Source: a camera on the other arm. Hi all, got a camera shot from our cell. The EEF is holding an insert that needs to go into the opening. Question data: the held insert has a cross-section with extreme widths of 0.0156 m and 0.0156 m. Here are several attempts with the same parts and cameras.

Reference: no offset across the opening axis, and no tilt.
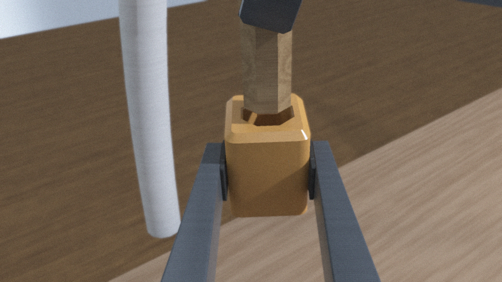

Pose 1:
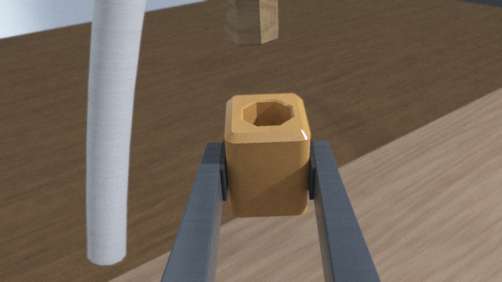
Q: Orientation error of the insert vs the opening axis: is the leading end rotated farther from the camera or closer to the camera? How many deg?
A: farther, 1 deg

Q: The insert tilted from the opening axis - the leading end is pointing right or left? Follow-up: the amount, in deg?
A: right, 1 deg

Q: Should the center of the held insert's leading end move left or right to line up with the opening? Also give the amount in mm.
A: right, 4 mm
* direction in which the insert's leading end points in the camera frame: [0.06, 0.82, 0.57]

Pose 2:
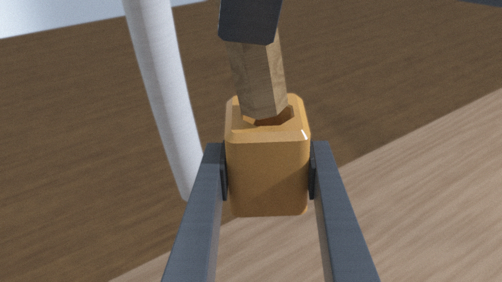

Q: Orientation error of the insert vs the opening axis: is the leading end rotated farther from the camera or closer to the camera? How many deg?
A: farther, 8 deg

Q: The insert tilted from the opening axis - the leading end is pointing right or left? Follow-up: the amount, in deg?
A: right, 7 deg

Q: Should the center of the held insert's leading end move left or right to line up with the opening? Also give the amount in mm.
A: right, 1 mm
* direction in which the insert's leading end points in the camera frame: [0.17, 0.74, 0.65]

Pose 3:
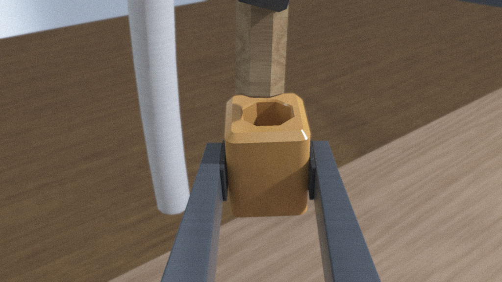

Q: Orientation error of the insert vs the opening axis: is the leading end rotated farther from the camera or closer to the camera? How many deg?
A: closer, 11 deg

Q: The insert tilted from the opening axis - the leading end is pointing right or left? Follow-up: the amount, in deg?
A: left, 3 deg

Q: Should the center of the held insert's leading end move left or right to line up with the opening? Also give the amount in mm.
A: right, 2 mm
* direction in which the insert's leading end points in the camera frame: [-0.02, 0.92, 0.39]

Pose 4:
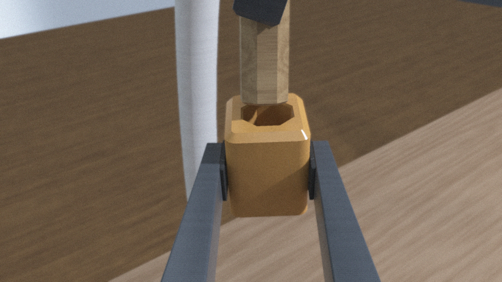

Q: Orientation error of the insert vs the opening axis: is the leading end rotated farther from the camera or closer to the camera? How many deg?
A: closer, 18 deg

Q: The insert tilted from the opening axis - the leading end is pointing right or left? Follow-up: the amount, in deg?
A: left, 1 deg

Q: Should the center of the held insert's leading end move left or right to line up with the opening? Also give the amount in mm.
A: right, 1 mm
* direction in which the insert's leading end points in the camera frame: [0.01, 0.97, 0.26]

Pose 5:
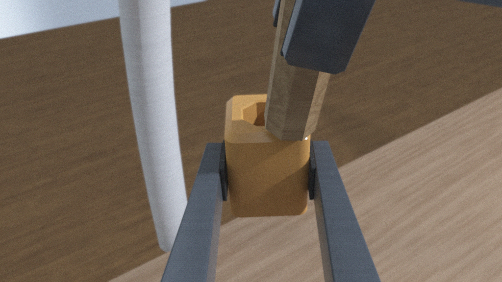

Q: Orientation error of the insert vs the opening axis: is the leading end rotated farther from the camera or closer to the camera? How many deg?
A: farther, 14 deg

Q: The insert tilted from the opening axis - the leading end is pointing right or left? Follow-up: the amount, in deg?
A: left, 7 deg

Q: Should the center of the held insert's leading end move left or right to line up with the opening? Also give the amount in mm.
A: left, 7 mm
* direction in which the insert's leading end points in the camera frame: [-0.08, 0.67, 0.74]

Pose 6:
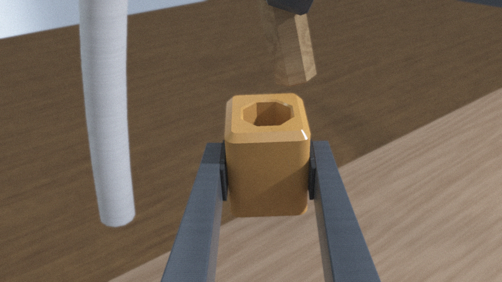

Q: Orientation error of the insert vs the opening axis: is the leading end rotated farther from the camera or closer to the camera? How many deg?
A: closer, 1 deg

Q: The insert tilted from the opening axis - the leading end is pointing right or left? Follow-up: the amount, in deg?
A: right, 11 deg

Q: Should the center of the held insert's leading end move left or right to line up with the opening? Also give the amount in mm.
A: left, 10 mm
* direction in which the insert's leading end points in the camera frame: [0.23, 0.82, 0.52]

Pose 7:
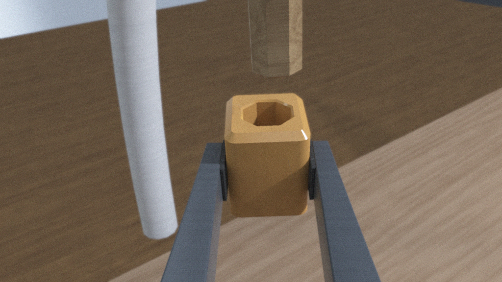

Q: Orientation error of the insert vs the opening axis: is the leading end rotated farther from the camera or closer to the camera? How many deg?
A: closer, 1 deg

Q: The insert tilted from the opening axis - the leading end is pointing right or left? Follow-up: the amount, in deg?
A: right, 1 deg

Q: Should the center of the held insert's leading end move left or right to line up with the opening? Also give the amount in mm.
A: left, 3 mm
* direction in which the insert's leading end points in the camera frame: [0.06, 0.84, 0.54]
